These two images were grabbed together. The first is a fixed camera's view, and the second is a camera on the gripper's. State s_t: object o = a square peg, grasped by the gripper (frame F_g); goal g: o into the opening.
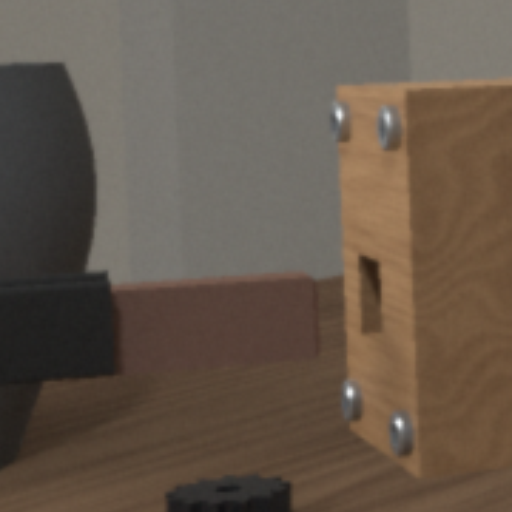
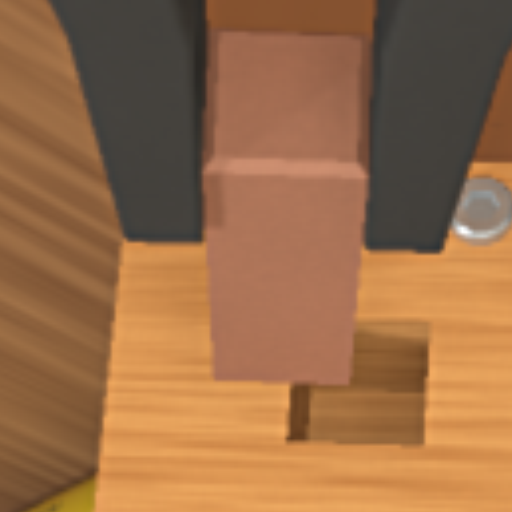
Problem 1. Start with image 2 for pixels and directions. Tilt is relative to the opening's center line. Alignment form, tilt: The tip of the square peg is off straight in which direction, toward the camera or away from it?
The tip is off straight by 1.5° away from the camera.

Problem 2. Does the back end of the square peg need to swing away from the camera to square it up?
Yes

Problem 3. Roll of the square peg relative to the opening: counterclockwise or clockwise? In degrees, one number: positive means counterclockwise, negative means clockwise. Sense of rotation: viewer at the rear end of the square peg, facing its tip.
+2.3

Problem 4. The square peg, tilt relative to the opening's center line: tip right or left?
left

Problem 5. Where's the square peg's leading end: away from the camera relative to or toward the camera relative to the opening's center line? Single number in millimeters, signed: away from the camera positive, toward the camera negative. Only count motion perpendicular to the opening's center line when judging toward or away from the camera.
+2.0
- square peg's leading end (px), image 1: [314, 313]
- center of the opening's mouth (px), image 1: [370, 298]
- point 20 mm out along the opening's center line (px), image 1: [236, 310]
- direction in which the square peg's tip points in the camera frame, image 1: [0.95, -0.04, 0.31]
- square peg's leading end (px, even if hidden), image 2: [283, 324]
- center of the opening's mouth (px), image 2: [359, 381]
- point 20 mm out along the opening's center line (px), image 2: [343, 279]
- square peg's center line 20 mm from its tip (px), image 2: [285, 212]
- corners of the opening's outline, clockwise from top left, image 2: [296, 317], [430, 320], [423, 446], [286, 442]
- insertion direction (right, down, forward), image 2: [0.08, 0.30, 0.95]
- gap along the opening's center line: 9.9 mm
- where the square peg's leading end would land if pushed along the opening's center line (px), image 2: [294, 373]
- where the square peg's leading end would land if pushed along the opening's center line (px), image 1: [381, 307]
